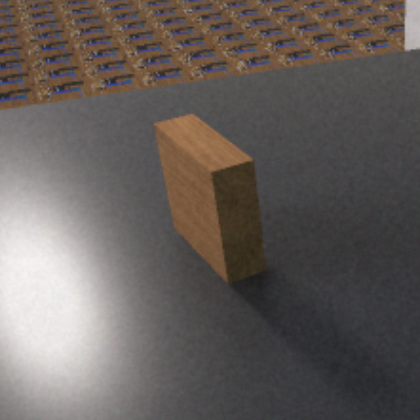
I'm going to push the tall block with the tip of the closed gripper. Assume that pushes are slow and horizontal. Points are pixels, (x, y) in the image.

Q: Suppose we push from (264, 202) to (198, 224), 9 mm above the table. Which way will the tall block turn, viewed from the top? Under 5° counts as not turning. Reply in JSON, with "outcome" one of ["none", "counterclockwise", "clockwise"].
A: {"outcome": "counterclockwise"}

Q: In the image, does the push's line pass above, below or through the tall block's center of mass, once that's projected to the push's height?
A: Above it

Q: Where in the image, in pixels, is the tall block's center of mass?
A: (210, 196)

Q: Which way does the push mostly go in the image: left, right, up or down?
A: left
